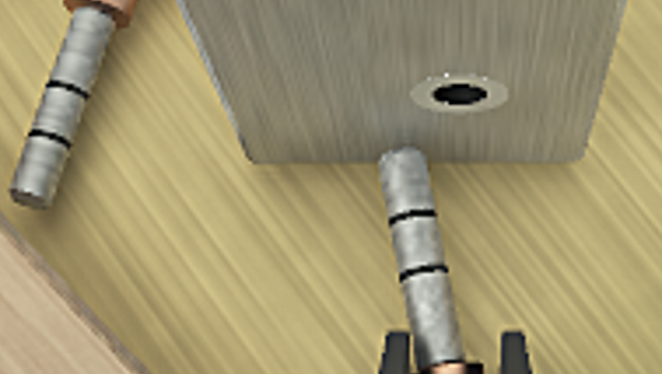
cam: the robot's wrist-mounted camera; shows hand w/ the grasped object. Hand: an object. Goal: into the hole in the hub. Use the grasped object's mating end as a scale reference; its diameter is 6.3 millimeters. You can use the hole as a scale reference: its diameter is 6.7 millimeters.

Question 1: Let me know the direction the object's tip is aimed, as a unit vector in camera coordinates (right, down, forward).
[-0.19, -0.97, 0.14]

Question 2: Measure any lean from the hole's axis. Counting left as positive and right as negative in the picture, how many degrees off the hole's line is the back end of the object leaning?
-11°

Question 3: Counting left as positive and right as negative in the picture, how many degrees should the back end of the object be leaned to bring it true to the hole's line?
11°

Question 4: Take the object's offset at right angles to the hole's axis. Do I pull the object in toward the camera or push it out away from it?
Pull it in toward the camera, 18 mm.

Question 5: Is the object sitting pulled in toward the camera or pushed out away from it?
Pushed out away from the camera, 18 mm.

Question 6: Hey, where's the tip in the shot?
(399, 153)

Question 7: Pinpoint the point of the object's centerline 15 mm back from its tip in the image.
(421, 260)

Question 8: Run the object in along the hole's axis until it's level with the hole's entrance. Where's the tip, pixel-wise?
(400, 145)

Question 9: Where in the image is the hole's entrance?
(459, 94)
